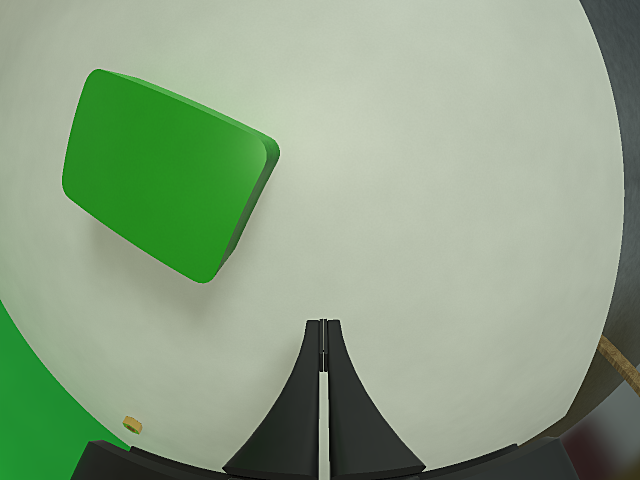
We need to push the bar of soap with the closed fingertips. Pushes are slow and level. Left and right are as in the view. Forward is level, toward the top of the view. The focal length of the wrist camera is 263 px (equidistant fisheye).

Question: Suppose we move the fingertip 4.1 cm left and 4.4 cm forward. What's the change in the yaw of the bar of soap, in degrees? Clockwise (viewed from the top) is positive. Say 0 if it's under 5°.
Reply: 0

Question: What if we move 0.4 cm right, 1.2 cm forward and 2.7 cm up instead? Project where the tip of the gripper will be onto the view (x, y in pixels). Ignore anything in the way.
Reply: [336, 352]
